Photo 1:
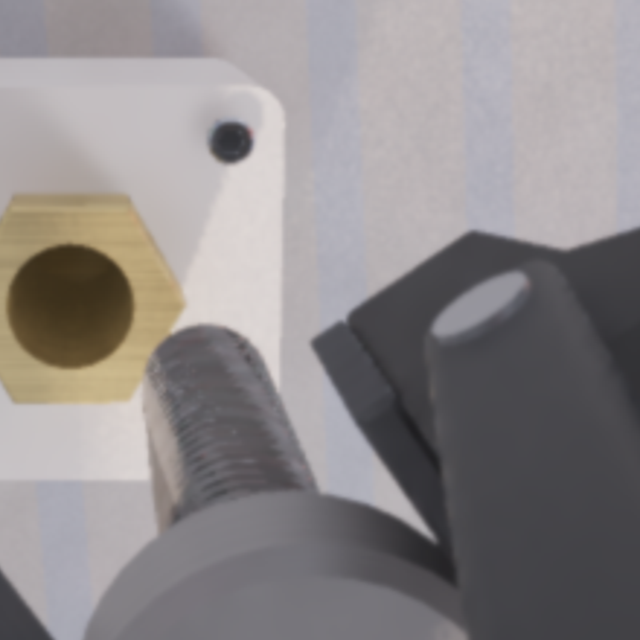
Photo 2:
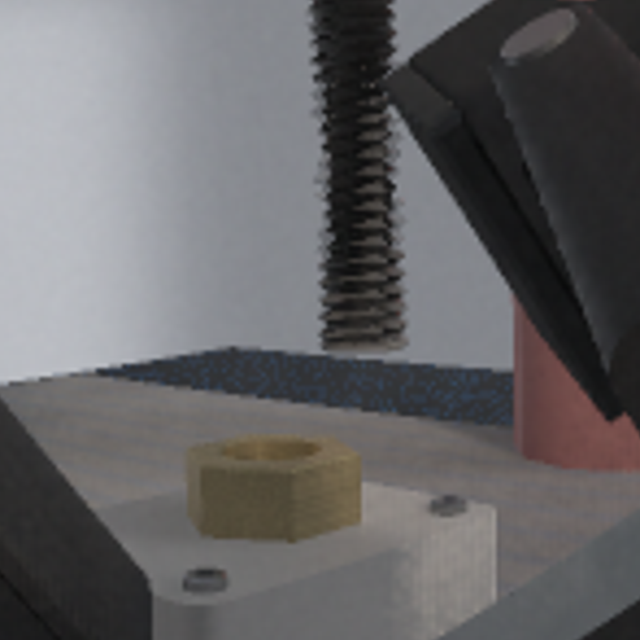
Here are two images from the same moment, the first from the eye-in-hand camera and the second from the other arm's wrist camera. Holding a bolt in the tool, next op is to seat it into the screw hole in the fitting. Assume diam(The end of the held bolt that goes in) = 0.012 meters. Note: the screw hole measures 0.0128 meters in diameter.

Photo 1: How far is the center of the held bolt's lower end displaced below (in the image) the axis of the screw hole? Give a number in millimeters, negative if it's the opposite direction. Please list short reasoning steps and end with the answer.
Tip at [204, 382], screw hole at [70, 307]
Gap along the axis ≈ 11.9 mm
Pushed straight in, it lands at [196, 352]
Its miss has a component of 46.1 px toward the bottom of the picture
Scale that way ≈ 9.83 px/mm
Offset = 46.1 / 9.83 = 4.7 mm
So: +4.7

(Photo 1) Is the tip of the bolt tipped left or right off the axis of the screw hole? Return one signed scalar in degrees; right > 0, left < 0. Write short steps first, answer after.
Tip at [204, 382]
50 mm back along its center line: [258, 586]
If it were straight, that would be at [258, 586]
The difference has a component of 0.0 px right
At about 16.0 px/mm, that's 0.0 / 16.0 = 0.0 mm
Its back end leans asin(0.0 / 50) = 0° that way
So: 0

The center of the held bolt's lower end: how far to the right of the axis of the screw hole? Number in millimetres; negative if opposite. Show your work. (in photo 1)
Tip at [204, 382], screw hole at [70, 307]
Gap along the axis ≈ 11.9 mm
Pushed straight in, it lands at [196, 352]
Its miss has a component of 126.0 px right
Scale that way ≈ 10.08 px/mm
Offset = 126.0 / 10.08 = 12.5 mm
So: +12.5
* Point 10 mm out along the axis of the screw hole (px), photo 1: [69, 329]
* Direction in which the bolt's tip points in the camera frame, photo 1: [-0.02, -0.22, 0.97]
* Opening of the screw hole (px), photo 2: [270, 450]
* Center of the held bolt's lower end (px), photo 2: [364, 347]
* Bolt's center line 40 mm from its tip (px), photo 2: [353, 34]
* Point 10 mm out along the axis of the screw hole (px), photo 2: [268, 371]
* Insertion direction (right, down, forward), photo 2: [0.04, 1.00, -0.03]
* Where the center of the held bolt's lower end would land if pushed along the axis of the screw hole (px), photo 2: [366, 438]

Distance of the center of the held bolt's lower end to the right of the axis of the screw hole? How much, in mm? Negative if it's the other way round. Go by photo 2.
+12.2

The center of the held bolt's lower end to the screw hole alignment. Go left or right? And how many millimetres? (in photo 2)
Left, 12.2 mm
